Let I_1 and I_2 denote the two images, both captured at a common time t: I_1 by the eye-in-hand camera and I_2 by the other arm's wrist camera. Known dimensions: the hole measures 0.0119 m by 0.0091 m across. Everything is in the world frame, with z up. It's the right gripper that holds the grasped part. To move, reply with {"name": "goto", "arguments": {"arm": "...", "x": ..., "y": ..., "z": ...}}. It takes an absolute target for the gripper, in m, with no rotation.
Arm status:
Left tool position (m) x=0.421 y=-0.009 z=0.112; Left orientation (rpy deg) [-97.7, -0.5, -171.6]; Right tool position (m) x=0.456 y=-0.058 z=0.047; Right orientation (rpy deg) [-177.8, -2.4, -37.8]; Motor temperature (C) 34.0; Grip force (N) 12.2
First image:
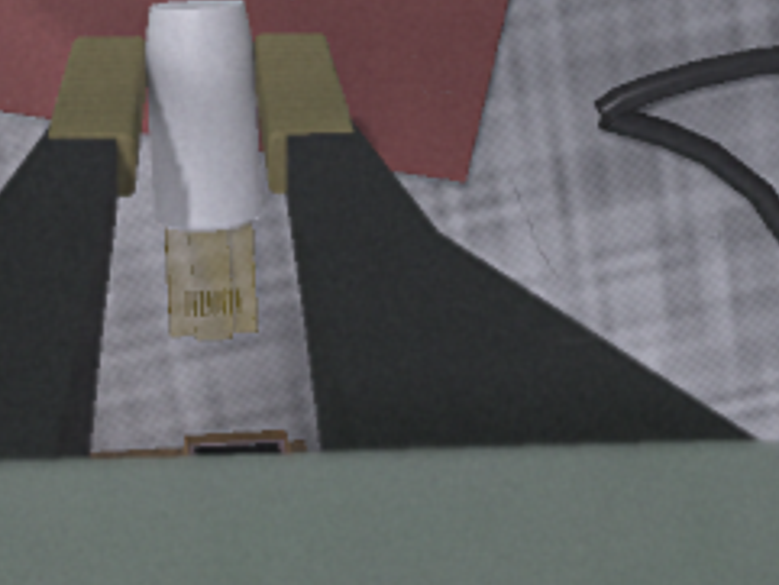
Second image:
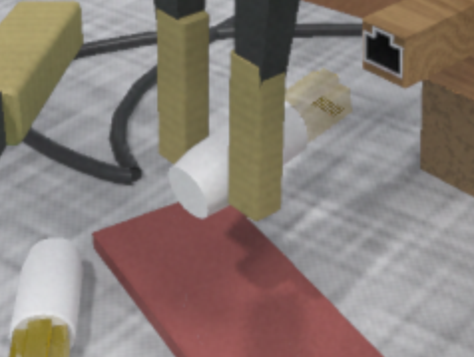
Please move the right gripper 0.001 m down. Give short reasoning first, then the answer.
Now at x=0.456 y=-0.058 z=0.047
Move by x=0.000 y=0.000 z=-0.001
x: 0.456 + 0.000 = 0.456
y: -0.058 + 0.000 = -0.058
z: 0.047 - 0.001 = 0.046
Final answer: {"name": "goto", "arguments": {"arm": "right", "x": 0.456, "y": -0.058, "z": 0.046}}
